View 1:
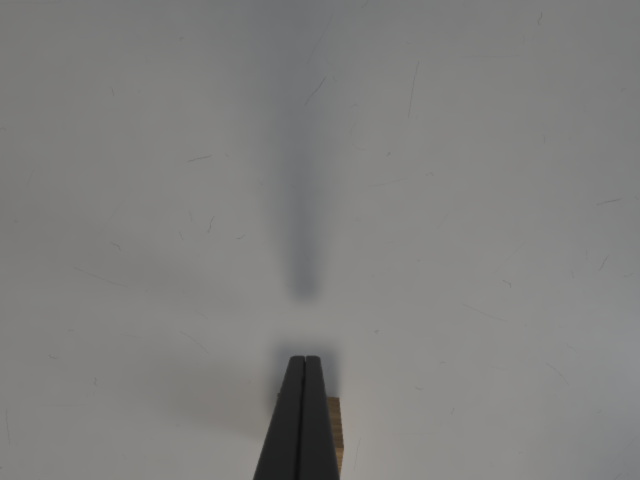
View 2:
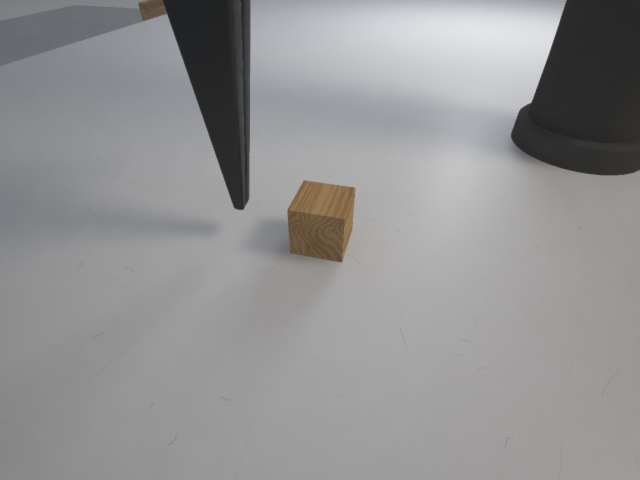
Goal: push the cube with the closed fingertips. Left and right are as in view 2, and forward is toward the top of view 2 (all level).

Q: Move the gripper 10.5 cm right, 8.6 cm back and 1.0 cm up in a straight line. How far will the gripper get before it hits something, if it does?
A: About 2.8 cm
